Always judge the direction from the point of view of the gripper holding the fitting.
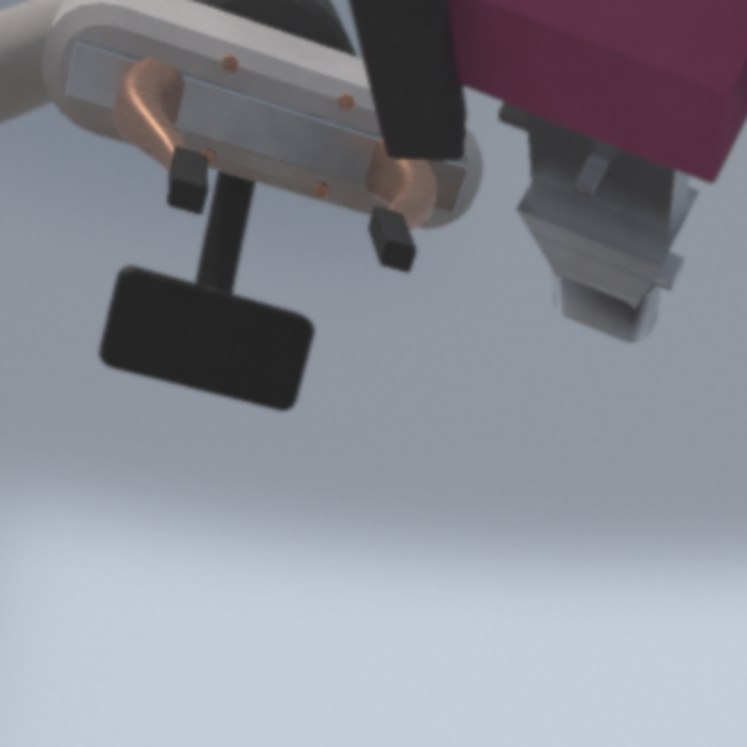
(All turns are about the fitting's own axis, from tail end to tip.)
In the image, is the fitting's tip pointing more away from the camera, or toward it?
Away

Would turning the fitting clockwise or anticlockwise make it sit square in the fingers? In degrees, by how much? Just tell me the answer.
23 deg anticlockwise
